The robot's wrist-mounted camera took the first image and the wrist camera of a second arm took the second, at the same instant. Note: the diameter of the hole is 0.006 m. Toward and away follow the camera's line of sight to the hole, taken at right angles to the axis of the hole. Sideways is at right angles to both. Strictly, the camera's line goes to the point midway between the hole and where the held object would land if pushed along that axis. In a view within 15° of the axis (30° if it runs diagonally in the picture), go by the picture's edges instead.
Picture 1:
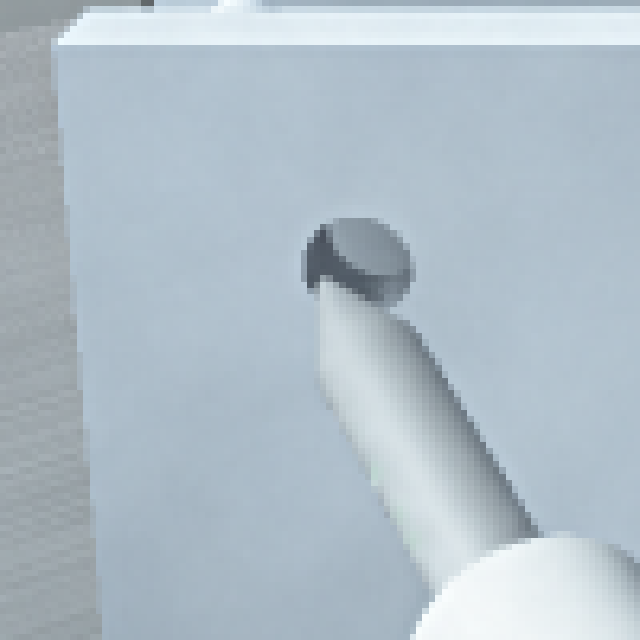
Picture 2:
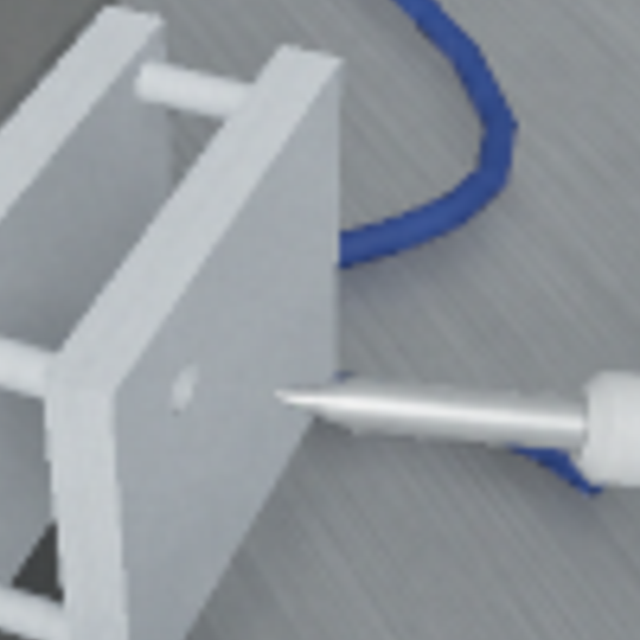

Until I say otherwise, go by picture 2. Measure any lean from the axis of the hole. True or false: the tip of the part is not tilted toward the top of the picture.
True

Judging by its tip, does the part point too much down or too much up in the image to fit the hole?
down

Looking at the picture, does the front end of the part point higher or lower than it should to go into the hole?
lower

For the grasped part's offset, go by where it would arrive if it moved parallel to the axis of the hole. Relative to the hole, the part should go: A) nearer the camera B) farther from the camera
B

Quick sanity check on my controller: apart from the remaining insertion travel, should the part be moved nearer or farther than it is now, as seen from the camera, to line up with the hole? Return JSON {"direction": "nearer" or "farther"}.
{"direction": "farther"}

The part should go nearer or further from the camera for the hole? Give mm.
Further, 1.7 mm.

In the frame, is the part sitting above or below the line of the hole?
Above

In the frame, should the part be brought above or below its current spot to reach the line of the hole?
Below

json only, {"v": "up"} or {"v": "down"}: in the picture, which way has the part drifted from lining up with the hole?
{"v": "up"}

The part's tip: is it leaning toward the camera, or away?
toward

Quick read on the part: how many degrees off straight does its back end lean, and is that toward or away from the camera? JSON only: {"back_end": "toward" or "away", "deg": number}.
{"back_end": "away", "deg": 26}

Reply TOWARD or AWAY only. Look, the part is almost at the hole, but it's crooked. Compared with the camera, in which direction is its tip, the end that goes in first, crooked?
TOWARD
